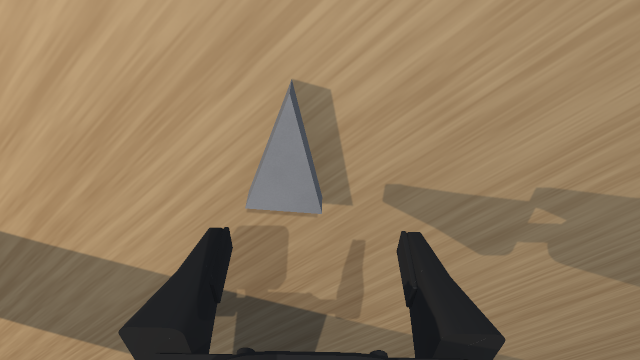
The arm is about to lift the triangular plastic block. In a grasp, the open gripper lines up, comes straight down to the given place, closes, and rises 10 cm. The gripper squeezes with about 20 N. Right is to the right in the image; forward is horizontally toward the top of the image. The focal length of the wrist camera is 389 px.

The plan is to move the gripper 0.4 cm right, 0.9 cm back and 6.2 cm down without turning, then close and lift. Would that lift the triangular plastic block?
No.

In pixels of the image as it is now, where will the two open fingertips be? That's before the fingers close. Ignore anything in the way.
(262, 158) and (386, 161)

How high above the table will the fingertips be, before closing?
-0.6 cm

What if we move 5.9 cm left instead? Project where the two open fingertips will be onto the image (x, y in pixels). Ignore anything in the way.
(80, 236) and (248, 239)
